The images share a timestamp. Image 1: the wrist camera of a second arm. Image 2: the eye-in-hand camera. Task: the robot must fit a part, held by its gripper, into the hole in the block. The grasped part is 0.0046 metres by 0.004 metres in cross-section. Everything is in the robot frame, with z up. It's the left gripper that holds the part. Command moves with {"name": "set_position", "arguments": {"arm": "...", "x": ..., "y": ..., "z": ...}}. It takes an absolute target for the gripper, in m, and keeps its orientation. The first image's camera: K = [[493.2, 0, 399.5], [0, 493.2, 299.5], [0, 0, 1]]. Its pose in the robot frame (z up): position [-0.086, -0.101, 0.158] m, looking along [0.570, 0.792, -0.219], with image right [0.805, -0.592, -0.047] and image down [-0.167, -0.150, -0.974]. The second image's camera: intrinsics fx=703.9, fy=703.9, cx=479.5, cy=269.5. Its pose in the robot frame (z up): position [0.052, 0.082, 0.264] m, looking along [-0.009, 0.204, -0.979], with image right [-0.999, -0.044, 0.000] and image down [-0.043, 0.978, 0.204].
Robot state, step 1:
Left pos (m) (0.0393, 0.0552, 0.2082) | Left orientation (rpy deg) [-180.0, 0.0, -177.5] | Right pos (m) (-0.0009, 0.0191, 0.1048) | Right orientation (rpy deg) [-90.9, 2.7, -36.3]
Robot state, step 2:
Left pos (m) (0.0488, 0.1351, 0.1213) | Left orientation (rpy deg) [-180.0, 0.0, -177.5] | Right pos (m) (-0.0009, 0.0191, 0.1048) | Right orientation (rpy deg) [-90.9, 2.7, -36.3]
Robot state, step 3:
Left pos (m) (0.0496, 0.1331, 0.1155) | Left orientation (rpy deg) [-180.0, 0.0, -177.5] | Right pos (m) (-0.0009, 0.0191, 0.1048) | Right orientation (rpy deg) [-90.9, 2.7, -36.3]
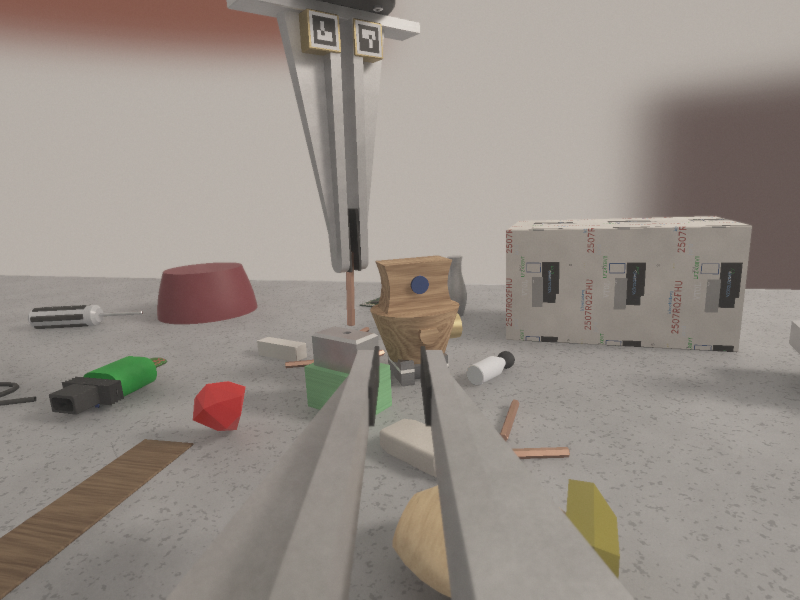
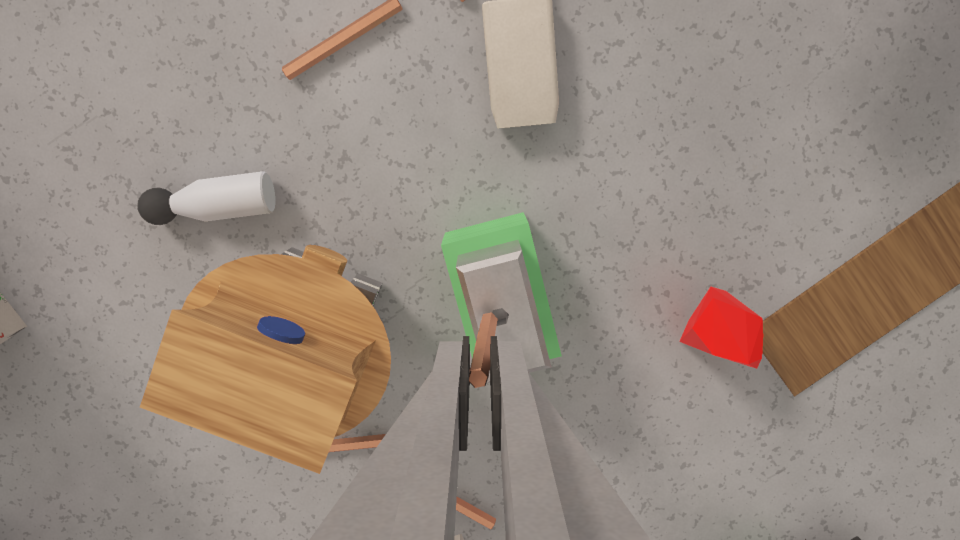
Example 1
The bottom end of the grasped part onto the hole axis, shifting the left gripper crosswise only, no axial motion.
{"name": "set_position", "arguments": {"arm": "left", "x": 0.0467, "y": 0.1332, "z": 0.1155}}
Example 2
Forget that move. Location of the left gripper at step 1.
(0.0393, 0.0552, 0.2082)
